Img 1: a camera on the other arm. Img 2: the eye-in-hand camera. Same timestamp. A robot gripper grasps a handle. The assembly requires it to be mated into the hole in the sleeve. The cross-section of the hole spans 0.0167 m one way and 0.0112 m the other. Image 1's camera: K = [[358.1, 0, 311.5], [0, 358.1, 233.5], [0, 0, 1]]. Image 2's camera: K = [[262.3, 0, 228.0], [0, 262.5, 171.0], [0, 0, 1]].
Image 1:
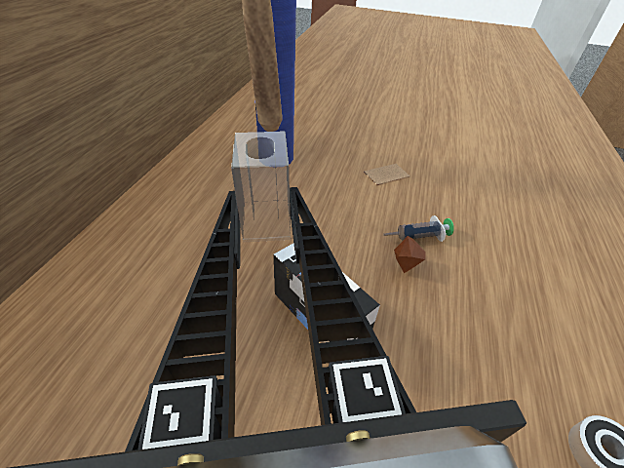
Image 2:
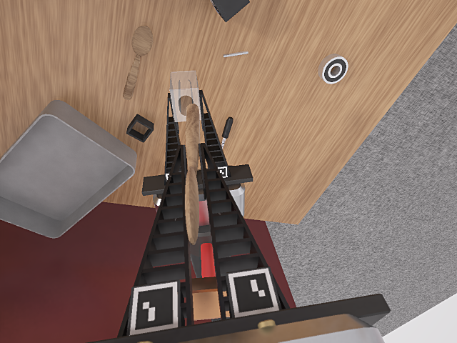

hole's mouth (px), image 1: (260, 147)
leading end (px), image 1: (271, 126)
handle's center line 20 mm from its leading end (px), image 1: (264, 71)
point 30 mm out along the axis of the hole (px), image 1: (253, 67)
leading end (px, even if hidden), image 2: (193, 110)
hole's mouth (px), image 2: (186, 105)
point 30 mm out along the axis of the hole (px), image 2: (187, 125)
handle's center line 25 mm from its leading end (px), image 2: (193, 127)
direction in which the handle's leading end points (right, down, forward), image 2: [-0.10, -0.64, 0.76]
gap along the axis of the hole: 8.6 mm
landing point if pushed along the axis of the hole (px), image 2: (192, 105)
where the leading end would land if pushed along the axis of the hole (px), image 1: (272, 146)
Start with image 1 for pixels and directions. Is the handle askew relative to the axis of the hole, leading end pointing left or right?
right
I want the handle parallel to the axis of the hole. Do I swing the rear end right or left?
right
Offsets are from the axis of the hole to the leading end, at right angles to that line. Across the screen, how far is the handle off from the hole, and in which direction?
4.8 mm to the right
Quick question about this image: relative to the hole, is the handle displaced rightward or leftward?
It's displaced rightward.
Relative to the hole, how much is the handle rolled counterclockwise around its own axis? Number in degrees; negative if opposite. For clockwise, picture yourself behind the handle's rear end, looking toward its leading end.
0
